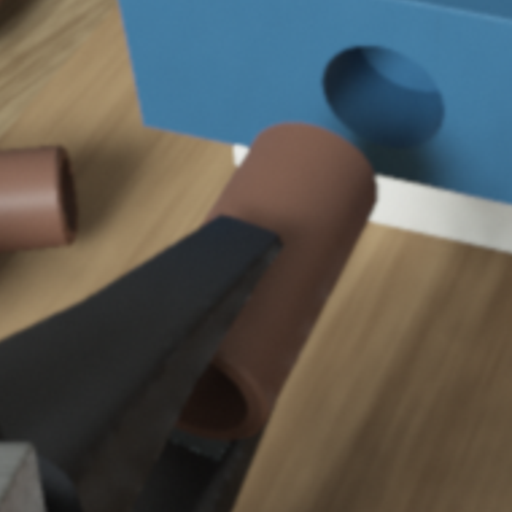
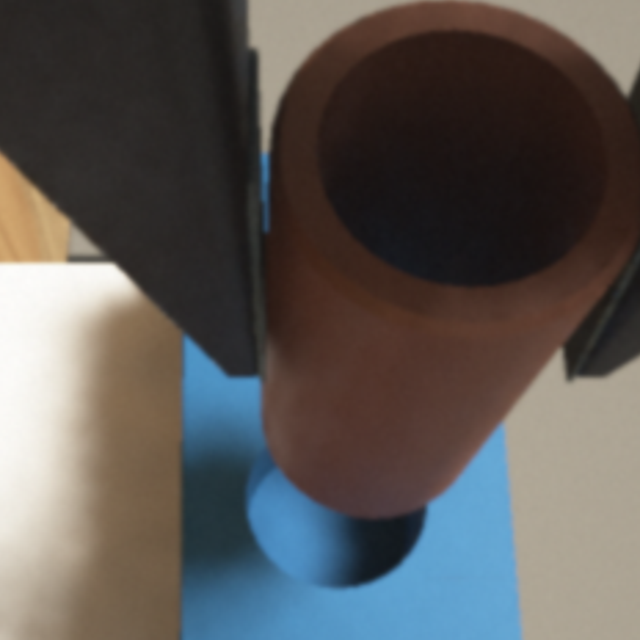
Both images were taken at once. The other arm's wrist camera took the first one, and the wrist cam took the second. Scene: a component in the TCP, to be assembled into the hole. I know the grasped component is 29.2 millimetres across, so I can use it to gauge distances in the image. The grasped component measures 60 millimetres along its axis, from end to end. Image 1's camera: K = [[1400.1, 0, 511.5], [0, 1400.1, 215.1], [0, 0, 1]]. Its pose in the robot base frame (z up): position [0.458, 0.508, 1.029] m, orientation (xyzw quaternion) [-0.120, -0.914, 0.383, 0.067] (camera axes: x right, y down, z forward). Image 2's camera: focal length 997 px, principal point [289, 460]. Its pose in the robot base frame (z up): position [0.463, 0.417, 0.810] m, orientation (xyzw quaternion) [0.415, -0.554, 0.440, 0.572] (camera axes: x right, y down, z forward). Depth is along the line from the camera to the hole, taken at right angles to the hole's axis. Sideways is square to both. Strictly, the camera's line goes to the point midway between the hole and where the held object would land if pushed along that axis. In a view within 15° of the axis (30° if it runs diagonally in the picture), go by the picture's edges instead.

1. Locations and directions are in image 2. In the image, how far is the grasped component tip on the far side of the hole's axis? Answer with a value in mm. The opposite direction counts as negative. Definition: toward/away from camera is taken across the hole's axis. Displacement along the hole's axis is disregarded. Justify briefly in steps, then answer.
Image 2: leading end at [370, 411], hole at [337, 498]
Image 1: leading end at [313, 176], hole at [382, 98]
Let g be the gap along the axis, d the offset away from image 2's camera, and s the offset to the right in image 2
s ≈ 0.2 mm
In image 2 it looks 12.4 mm out along the axis: 0.25 g + 0.97 d = 12.4
In image 1 it looks 21.5 mm out along the axis: 0.69 g + 0.03 d - 0.72 s = 21.5
Solving: g = 31.2 mm, d = 4.8 mm
=> 4.8

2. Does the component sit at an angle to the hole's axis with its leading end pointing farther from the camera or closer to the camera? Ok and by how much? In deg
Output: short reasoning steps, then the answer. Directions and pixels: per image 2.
If it were straight, the component would be seen about 20° from end-on
It's seen about 20° from end-on
Its rear end leans 20 - 20 = 0°
=> 0°
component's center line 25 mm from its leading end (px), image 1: [267, 257]
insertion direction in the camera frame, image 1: [0.27, -0.67, 0.69]
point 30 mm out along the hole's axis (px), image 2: [356, 445]
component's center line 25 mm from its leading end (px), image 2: [396, 337]
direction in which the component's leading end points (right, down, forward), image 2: [-0.04, 0.27, 0.96]
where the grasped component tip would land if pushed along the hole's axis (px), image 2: [348, 472]
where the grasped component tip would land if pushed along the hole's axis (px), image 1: [364, 87]
